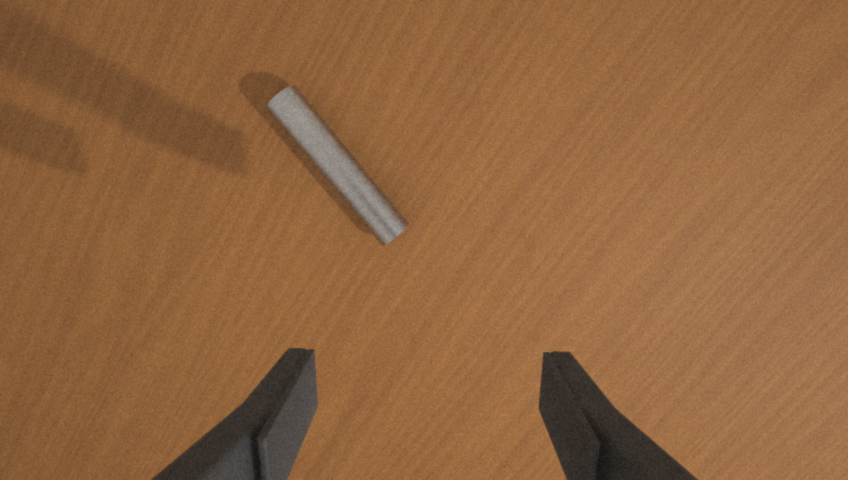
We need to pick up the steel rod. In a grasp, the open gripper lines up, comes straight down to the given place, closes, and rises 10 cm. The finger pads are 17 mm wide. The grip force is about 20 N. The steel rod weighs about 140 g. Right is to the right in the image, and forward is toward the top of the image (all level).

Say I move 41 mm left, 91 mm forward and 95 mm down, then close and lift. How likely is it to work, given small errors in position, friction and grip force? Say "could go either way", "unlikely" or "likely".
unlikely

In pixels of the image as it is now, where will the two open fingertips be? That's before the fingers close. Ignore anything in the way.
(268, 71) and (404, 71)

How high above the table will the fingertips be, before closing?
8 mm
